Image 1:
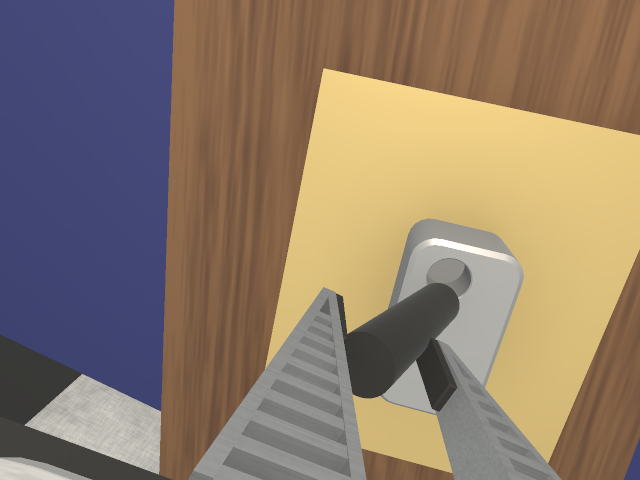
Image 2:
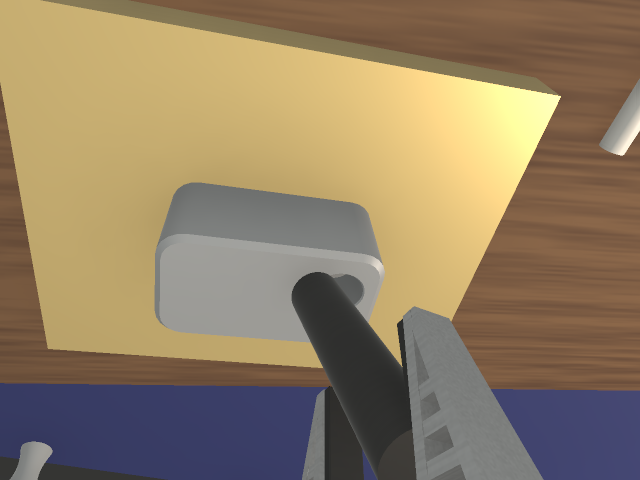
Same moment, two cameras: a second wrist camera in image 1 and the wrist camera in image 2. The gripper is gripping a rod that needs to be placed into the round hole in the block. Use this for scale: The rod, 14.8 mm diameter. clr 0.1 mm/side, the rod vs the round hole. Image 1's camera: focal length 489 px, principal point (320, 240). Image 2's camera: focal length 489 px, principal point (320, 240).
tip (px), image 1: (437, 303)
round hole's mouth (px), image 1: (449, 279)
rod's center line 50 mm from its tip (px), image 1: (393, 340)
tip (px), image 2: (315, 295)
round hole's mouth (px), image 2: (339, 293)
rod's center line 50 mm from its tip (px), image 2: (374, 389)
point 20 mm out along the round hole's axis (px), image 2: (346, 341)
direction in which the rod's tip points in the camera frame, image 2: [-0.25, -0.28, 0.93]
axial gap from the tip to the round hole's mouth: 4.2 mm
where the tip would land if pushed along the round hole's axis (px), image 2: (314, 285)
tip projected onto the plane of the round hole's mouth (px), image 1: (436, 299)
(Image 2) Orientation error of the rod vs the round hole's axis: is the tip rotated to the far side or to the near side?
far side
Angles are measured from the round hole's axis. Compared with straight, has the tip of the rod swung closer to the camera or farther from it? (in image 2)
farther
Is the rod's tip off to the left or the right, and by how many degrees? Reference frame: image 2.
The left, 12°
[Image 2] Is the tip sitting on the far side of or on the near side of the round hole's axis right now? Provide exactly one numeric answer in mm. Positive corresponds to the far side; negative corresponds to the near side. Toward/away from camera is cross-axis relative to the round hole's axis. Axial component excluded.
-4.4
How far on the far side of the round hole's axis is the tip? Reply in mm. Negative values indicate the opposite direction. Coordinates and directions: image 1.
6.2
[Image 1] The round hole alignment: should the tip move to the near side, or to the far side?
near side
